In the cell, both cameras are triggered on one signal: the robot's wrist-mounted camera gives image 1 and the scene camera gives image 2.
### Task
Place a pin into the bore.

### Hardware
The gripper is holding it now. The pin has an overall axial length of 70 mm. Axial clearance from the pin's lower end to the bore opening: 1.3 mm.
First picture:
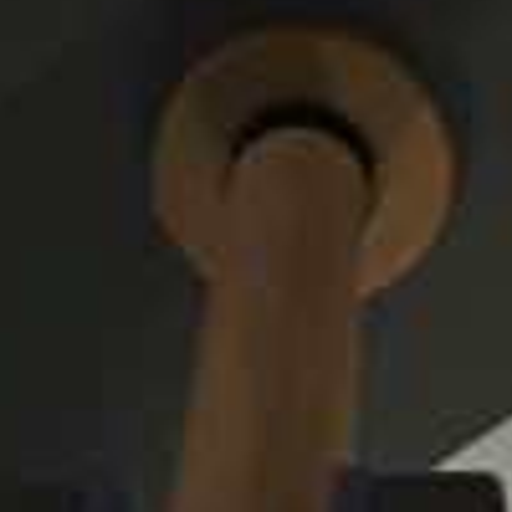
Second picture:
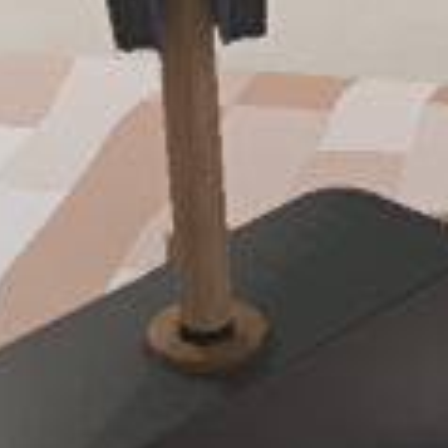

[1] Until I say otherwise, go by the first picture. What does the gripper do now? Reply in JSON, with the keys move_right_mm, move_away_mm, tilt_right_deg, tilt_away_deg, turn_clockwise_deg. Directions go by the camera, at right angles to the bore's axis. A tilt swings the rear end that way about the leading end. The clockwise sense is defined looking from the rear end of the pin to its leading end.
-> {"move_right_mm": 0.1, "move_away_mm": -0.3, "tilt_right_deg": 0, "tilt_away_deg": 0, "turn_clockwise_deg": 0}
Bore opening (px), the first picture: [300, 174]
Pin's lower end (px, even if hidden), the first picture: [298, 185]
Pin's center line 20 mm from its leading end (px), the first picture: [283, 317]
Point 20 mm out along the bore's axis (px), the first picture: [286, 305]
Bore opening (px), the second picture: [206, 327]
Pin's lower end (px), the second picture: [206, 320]
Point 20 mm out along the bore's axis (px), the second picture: [199, 225]
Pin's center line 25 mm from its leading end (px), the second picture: [197, 191]
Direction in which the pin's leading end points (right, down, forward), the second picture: [0.04, 0.86, 0.50]
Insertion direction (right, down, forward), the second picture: [0.04, 0.87, 0.50]
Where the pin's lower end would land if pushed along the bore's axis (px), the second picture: [207, 326]
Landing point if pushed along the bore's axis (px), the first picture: [299, 178]
